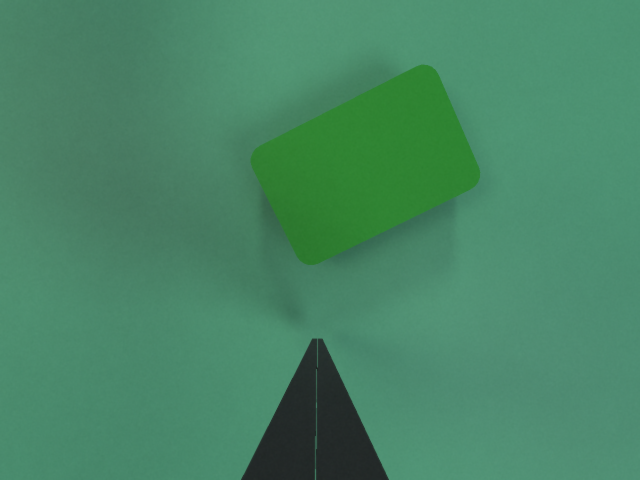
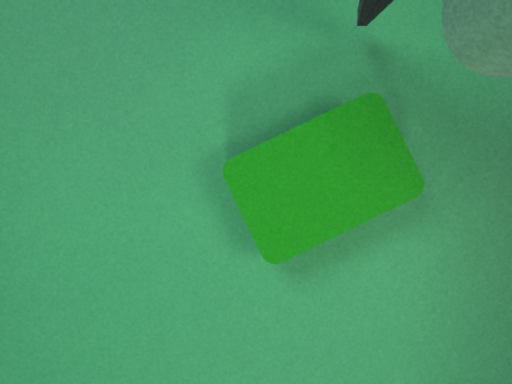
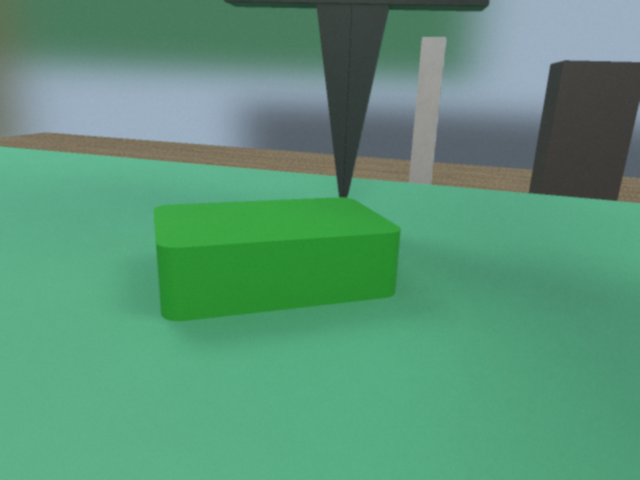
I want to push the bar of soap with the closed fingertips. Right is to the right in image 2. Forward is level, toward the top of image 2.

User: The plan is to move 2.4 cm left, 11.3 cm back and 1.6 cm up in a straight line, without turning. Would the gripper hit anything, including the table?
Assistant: Yes.
